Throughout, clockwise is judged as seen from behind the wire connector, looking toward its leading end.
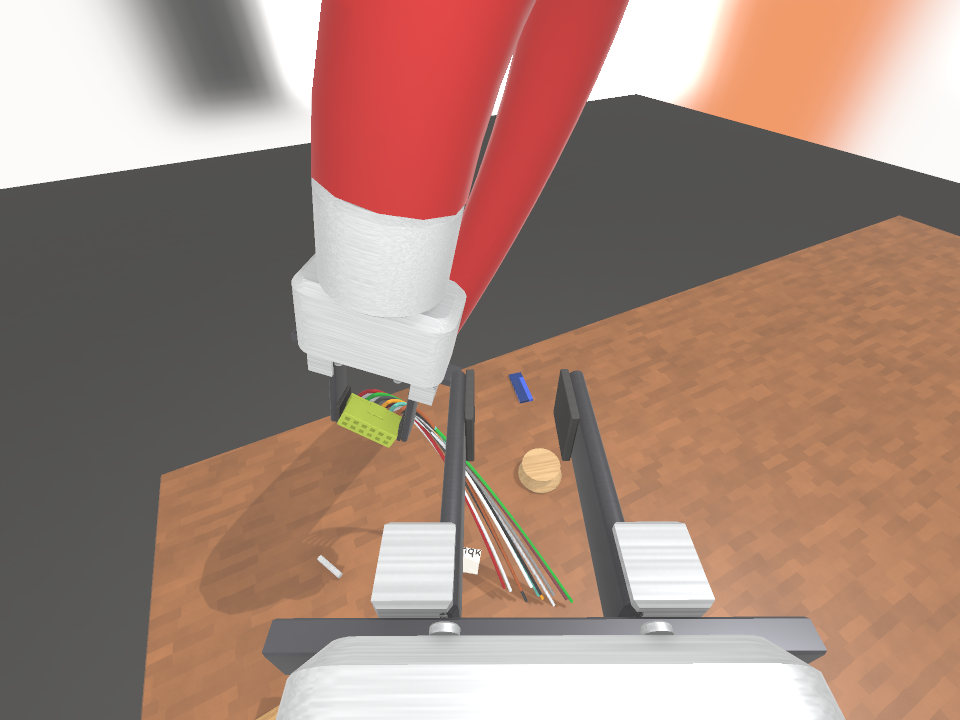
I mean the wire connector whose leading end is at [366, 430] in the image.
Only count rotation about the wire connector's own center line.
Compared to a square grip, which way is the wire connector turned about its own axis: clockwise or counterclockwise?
Counterclockwise
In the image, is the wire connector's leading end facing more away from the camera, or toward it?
Toward
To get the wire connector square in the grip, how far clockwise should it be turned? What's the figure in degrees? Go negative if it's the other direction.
17
